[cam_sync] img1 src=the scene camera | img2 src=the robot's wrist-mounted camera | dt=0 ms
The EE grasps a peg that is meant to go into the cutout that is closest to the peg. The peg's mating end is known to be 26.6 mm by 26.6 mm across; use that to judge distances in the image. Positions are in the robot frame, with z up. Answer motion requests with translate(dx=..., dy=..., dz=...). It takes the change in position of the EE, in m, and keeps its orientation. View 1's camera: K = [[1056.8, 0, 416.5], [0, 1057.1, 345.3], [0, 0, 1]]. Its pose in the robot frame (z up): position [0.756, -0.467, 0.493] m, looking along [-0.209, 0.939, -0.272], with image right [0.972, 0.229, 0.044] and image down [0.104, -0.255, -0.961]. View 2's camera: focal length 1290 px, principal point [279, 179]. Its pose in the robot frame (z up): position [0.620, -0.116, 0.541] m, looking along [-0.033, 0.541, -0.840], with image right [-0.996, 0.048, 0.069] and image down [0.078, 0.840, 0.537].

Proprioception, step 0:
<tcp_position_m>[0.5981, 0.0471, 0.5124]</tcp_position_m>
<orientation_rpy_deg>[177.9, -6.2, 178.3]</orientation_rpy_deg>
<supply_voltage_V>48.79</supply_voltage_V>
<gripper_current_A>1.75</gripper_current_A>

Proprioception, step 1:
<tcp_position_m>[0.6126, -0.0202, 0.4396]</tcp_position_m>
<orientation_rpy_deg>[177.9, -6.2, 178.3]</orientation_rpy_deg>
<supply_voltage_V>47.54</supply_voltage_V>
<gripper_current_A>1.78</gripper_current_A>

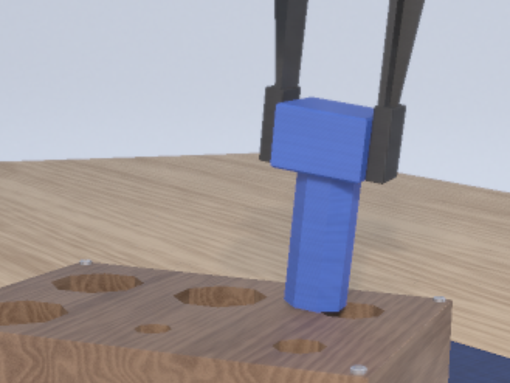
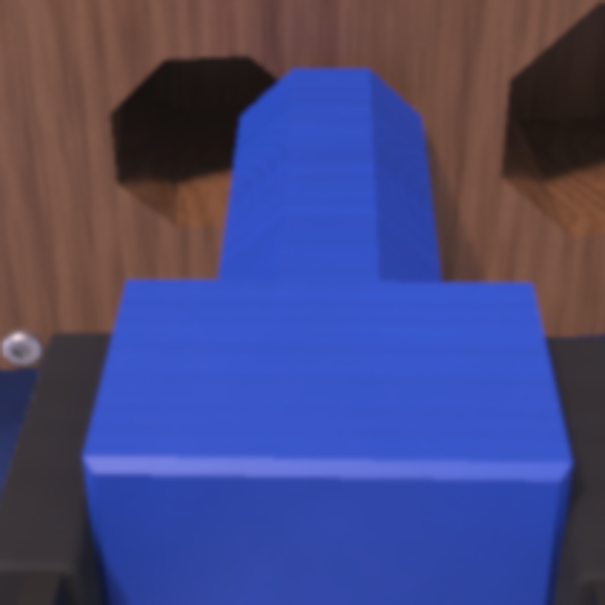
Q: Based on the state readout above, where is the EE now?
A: [0.6126, -0.0202, 0.4396]
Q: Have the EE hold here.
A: translate(dx=0.0000, dy=0.0000, dz=0.0000)
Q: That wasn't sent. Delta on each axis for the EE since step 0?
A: [0.0145, -0.0673, -0.0728]
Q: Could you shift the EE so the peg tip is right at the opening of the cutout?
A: translate(dx=0.0177, dy=-0.0013, dz=-0.0018)
